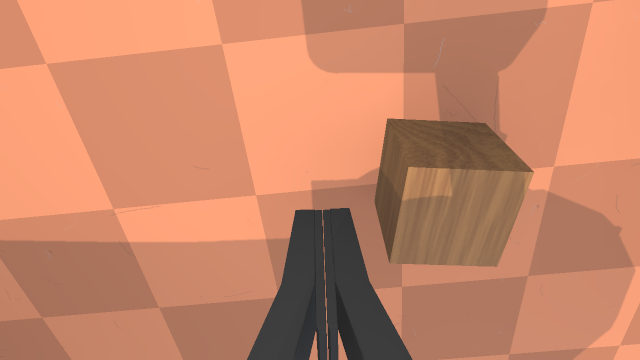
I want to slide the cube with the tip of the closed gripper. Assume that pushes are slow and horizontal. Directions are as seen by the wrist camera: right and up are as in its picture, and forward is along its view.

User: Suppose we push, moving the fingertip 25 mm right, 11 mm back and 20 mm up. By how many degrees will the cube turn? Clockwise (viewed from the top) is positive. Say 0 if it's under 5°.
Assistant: 22

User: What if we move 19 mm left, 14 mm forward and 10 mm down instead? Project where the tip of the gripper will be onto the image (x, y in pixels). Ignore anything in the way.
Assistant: [261, 254]

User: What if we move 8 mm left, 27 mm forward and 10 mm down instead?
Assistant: [299, 248]

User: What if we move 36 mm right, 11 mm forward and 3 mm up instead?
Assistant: [440, 214]

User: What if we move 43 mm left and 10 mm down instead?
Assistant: [166, 264]

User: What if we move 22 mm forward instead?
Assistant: [322, 220]
